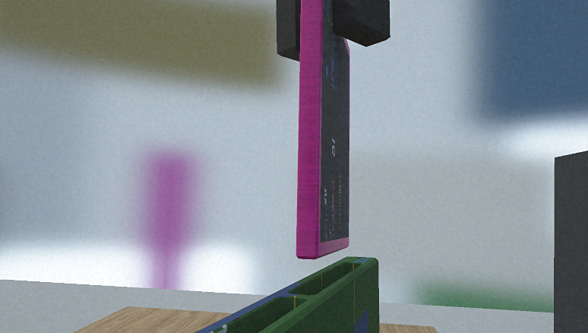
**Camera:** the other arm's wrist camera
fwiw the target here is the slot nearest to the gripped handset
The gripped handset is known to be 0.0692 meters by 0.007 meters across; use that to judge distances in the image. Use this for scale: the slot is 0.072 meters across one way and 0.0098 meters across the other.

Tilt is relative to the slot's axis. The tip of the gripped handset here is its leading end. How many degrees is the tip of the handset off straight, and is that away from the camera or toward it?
3°, toward the camera
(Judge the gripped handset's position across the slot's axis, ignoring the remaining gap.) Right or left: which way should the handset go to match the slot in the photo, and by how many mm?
Right, 2 mm
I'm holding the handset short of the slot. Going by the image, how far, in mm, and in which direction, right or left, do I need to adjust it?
2 mm, right
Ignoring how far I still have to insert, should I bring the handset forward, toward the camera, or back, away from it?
I should bring it back.
